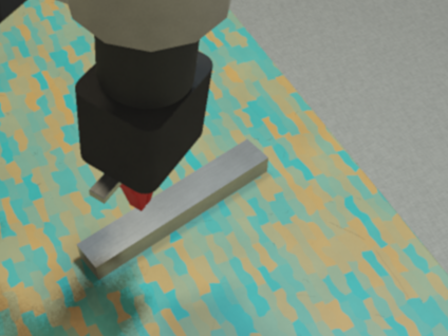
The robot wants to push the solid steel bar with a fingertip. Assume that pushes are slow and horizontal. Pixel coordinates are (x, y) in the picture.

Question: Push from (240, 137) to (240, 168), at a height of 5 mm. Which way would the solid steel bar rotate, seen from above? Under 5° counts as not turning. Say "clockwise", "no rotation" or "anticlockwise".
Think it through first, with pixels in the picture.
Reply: In the picture, it goes mostly down.
The center of mass is at (176, 205).
The push's line passes right of the center of mass.
Pushing down, right of the center of mass, turns it clockwise.
Answer: clockwise
